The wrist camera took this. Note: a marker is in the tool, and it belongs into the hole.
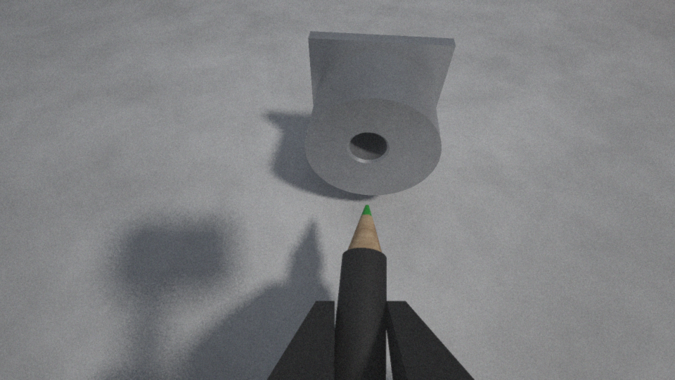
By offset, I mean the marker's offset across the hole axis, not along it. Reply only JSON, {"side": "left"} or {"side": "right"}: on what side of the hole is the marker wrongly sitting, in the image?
{"side": "right"}
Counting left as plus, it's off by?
-1 mm
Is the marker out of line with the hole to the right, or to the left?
right
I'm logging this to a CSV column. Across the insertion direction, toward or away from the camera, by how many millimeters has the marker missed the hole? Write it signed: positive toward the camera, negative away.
-3
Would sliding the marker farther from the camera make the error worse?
Yes
